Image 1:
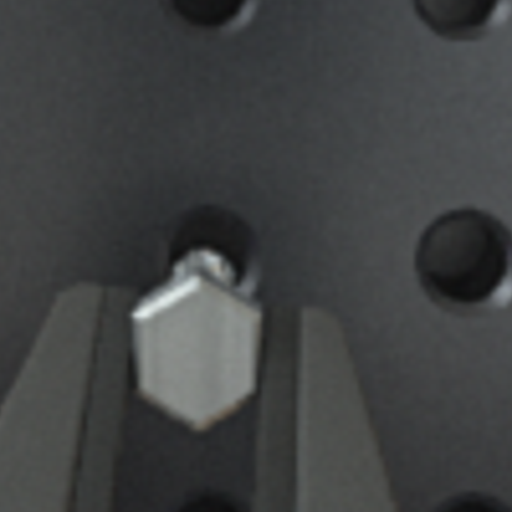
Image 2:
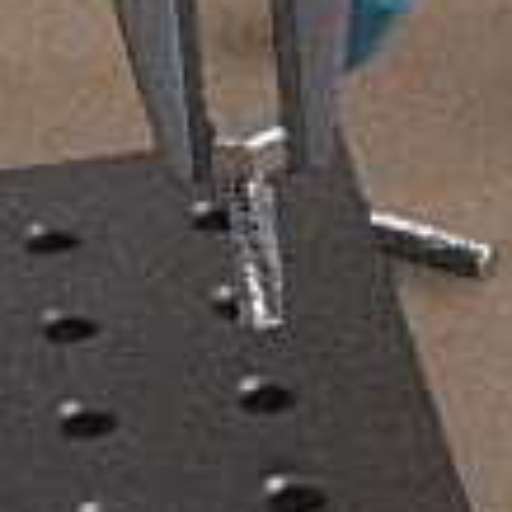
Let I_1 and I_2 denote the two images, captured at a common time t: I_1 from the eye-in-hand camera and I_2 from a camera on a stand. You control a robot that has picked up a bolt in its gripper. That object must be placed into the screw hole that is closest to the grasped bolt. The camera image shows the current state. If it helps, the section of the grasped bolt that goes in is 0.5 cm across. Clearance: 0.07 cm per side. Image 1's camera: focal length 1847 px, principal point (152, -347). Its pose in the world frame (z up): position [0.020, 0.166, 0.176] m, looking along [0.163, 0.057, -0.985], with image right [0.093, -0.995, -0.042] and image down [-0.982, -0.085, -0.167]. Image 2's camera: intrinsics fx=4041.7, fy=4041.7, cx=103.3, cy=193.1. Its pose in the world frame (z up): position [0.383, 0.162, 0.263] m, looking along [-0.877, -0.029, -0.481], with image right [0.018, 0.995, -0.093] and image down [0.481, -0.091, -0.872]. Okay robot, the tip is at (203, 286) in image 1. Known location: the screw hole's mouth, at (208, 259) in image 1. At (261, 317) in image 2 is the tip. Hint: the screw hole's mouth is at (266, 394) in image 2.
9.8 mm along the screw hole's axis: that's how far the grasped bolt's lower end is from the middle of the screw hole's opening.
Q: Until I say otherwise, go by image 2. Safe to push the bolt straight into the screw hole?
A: Yes. It's lined up and straight, so slide it straight in.
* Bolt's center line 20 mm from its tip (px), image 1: (198, 340)
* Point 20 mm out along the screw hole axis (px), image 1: (205, 305)
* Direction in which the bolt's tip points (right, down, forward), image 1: [0.04, 0.17, 0.99]
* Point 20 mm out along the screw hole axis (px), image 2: (252, 239)
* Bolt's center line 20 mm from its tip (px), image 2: (247, 159)
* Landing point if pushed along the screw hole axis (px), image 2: (268, 391)
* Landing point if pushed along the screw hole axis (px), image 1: (205, 265)
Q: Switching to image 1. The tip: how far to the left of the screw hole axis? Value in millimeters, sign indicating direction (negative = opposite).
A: 0
